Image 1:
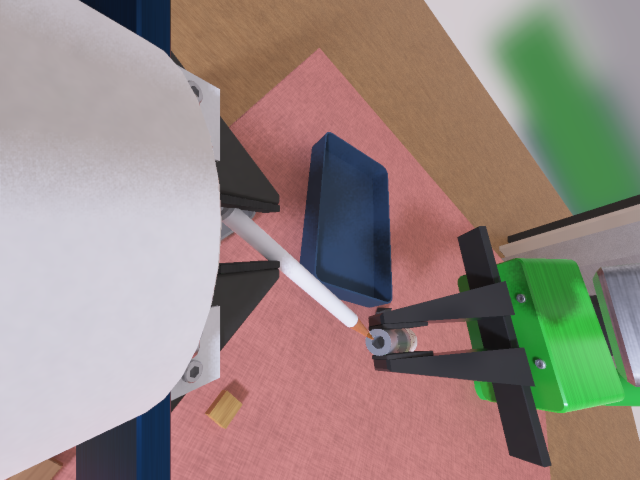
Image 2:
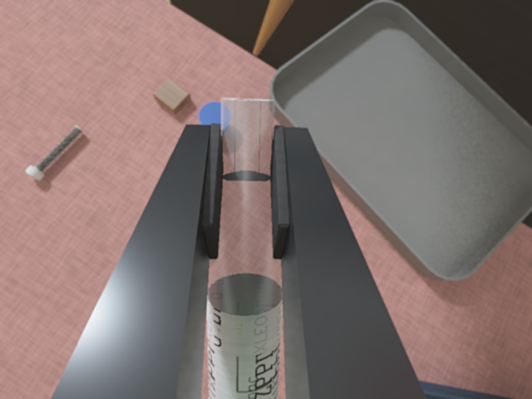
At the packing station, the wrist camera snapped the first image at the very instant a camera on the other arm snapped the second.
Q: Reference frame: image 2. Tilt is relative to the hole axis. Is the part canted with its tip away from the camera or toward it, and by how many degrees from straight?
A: Tip toward the camera, 16°

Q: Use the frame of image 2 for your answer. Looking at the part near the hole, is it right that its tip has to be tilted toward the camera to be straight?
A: No

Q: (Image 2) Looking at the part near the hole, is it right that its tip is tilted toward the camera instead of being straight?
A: Yes

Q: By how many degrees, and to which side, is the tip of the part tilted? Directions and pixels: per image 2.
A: 25° to the left

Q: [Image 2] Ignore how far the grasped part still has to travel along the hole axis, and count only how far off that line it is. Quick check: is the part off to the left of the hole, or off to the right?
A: It's off to the right.

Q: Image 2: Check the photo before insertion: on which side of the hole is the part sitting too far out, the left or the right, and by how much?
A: The right, 1.4 mm
